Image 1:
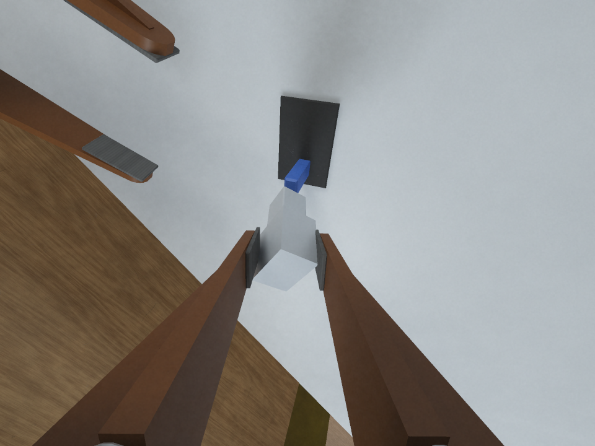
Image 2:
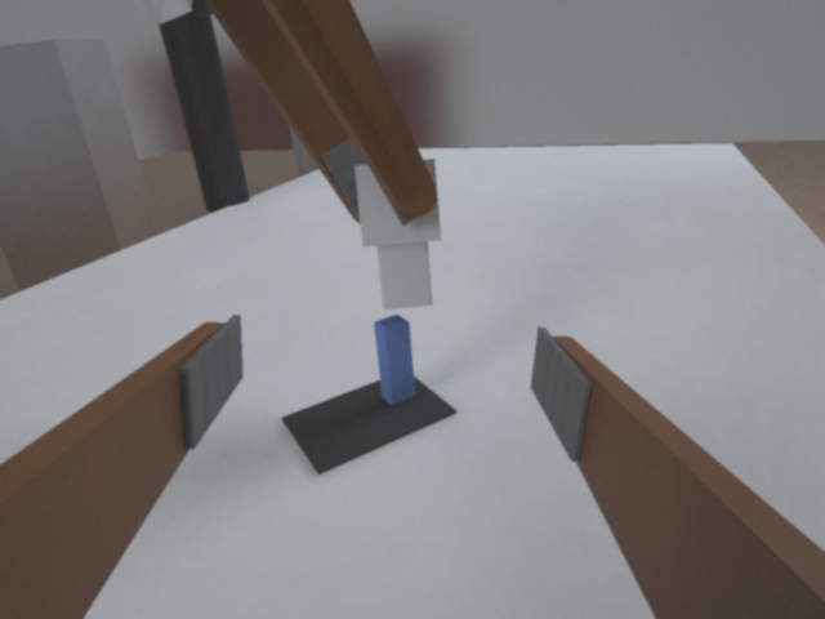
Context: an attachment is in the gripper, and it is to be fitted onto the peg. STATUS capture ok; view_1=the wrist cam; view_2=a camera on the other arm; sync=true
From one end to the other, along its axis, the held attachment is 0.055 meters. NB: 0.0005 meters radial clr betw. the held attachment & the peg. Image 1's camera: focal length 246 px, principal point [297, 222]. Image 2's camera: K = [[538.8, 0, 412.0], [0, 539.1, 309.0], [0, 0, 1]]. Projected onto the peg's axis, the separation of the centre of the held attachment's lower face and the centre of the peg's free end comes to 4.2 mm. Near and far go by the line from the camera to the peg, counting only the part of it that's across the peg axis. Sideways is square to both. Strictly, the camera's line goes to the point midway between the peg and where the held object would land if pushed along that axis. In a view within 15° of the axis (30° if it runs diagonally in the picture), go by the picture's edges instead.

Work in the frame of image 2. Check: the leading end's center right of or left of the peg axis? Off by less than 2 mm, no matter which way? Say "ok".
right
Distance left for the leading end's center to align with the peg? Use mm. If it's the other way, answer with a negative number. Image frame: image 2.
7
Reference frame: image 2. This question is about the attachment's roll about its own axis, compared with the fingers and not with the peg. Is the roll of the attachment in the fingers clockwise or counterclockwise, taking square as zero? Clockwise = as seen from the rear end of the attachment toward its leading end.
clockwise
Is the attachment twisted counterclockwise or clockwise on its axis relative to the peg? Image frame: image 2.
clockwise
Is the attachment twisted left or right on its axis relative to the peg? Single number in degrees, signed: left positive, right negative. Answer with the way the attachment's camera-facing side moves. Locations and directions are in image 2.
30
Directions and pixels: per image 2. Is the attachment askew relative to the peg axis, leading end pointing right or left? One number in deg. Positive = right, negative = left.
0
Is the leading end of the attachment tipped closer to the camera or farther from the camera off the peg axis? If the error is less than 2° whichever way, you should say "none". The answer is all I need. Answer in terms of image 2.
closer
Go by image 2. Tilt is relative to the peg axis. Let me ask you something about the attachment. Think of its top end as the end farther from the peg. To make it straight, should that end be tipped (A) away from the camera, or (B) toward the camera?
B
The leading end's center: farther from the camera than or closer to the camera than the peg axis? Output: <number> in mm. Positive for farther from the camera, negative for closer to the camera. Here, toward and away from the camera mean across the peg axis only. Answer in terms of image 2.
4
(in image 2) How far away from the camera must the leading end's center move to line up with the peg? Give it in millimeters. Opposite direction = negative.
-4
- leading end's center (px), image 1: [287, 201]
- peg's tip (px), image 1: [290, 187]
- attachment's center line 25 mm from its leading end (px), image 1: [285, 229]
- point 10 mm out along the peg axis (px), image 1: [285, 195]
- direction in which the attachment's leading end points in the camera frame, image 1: [0.00, -0.70, 0.71]
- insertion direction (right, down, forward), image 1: [0.27, -0.55, 0.79]
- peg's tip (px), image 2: [391, 320]
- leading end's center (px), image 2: [408, 305]
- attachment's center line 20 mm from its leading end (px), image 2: [403, 255]
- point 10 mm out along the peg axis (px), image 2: [388, 297]
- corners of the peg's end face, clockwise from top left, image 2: [375, 320], [397, 313], [406, 319], [384, 326]
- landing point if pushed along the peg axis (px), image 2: [408, 314]
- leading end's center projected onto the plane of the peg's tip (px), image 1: [289, 198]
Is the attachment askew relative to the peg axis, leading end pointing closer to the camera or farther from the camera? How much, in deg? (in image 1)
1° closer
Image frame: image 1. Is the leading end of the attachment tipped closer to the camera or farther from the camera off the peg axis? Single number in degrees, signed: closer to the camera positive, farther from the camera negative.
1
